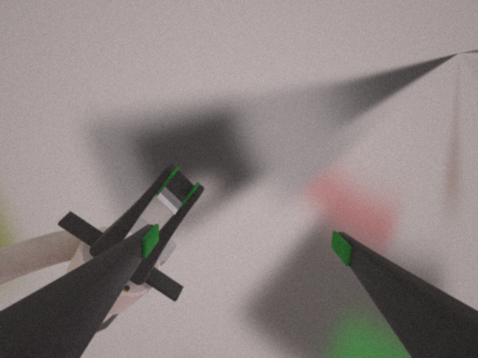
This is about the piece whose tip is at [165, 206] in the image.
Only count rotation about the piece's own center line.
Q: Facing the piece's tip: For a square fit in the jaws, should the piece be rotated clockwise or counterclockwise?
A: counterclockwise

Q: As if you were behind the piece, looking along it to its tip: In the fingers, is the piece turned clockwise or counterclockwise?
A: counterclockwise
